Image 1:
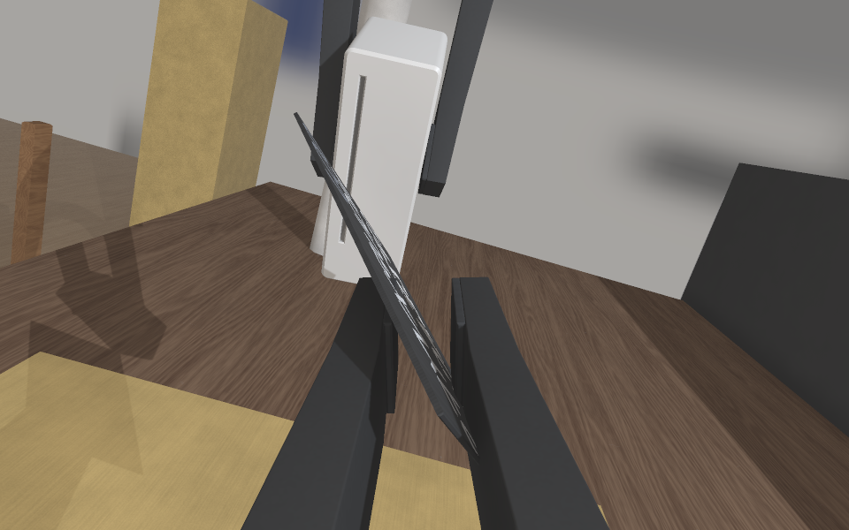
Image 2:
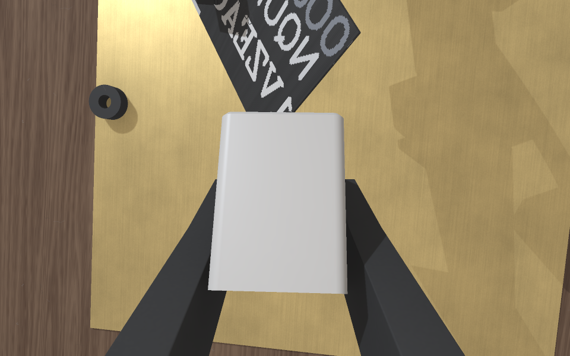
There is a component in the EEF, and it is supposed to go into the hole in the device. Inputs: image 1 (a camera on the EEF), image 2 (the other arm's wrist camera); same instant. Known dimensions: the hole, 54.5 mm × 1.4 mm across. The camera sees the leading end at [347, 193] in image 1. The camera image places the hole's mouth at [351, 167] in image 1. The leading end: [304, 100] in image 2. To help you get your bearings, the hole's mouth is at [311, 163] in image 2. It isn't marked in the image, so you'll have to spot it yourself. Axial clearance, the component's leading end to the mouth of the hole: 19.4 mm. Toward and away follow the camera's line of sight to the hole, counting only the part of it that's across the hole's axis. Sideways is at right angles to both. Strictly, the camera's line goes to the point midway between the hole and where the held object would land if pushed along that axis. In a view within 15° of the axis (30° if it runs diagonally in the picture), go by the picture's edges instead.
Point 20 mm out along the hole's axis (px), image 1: [337, 201]
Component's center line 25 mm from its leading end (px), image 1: [377, 250]
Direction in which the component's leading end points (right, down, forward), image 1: [-0.37, -0.62, 0.69]
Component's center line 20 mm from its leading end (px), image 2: [276, 50]
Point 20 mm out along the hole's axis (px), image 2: [311, 103]
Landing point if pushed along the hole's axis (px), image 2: [303, 160]
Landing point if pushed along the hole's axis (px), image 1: [360, 161]
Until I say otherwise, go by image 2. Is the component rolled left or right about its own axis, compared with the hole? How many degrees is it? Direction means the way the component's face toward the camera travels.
34 degrees right
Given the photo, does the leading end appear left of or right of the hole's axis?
Left
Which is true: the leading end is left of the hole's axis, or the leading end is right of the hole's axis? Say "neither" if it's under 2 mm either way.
Left
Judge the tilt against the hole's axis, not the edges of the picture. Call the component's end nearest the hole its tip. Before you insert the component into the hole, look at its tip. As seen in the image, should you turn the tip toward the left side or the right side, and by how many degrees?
The left side, 27 degrees
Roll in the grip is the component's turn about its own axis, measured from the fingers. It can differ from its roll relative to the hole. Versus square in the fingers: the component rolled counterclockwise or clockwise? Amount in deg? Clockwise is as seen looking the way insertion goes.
22 degrees counterclockwise
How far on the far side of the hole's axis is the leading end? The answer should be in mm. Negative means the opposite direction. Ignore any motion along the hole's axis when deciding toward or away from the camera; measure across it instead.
-2.7
